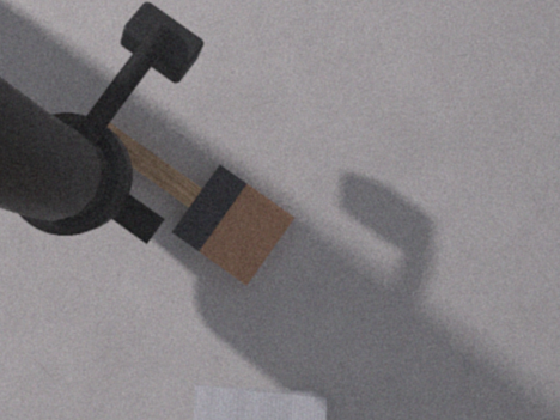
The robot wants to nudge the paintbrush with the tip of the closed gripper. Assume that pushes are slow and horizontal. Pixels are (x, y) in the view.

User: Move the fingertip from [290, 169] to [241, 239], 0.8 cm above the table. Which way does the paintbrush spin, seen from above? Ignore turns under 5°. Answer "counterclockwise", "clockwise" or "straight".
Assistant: clockwise
